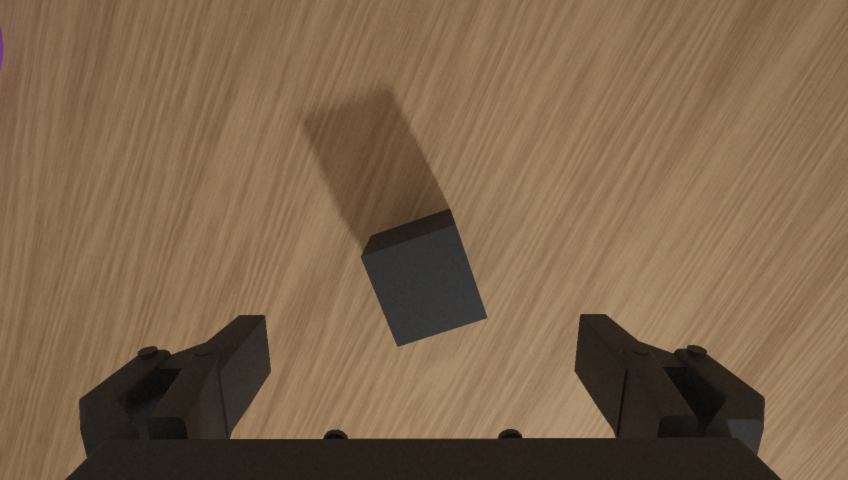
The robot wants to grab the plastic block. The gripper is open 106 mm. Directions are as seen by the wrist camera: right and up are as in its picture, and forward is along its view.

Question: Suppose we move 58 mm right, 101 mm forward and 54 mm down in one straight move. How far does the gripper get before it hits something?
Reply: All the way
